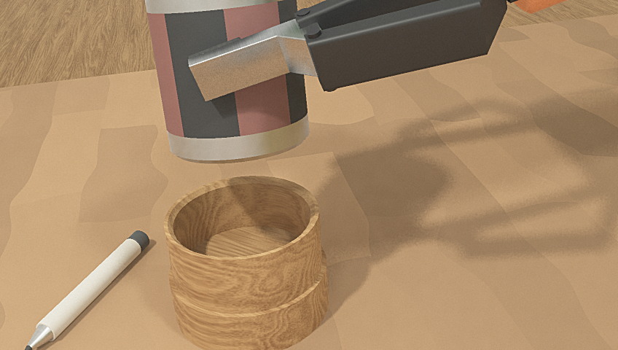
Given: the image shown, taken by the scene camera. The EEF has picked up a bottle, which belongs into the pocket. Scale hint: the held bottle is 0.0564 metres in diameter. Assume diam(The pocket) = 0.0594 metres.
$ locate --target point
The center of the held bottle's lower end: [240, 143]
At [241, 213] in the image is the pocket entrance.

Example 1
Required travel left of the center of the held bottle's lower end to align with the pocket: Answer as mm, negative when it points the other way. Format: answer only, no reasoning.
3.1
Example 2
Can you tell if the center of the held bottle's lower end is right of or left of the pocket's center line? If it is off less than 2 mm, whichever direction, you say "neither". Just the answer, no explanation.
right
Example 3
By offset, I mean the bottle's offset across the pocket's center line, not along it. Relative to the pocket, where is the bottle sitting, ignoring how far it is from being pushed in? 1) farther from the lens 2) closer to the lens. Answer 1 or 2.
2
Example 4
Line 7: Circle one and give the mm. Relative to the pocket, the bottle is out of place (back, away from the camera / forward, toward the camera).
Forward, toward the camera, 1.3 mm
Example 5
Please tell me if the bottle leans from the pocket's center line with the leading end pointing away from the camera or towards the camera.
towards
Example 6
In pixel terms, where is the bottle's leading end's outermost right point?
[304, 134]
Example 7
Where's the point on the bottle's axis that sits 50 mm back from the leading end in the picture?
[224, 17]
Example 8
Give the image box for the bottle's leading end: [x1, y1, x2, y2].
[176, 125, 304, 163]
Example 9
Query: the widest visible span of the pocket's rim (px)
139 px
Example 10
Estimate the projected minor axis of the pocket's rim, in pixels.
73 px
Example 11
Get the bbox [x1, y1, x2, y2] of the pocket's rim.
[172, 179, 310, 254]
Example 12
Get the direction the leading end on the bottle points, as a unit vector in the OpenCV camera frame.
[0.10, 0.94, 0.32]
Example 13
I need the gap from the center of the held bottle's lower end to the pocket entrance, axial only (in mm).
34.0 mm
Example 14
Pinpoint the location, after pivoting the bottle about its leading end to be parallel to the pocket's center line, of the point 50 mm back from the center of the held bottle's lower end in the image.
[226, 21]
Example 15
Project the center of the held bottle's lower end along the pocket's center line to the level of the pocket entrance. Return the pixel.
[249, 214]
